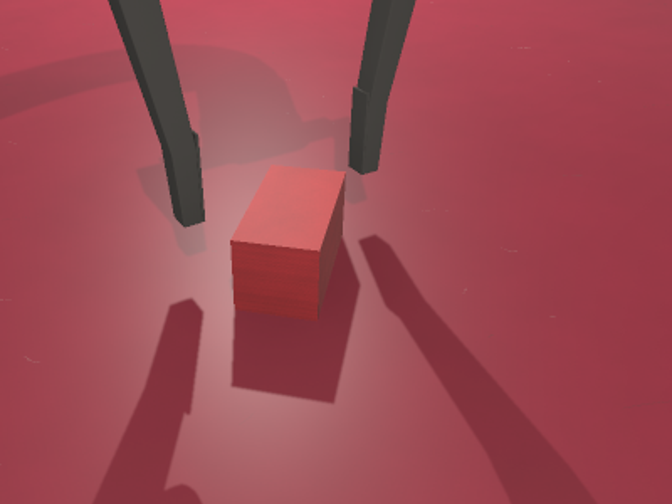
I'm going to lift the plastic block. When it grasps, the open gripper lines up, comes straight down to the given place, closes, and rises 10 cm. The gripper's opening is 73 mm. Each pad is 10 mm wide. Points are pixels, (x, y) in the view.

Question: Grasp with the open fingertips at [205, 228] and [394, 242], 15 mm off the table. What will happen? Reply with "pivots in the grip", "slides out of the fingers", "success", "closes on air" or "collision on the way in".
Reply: success
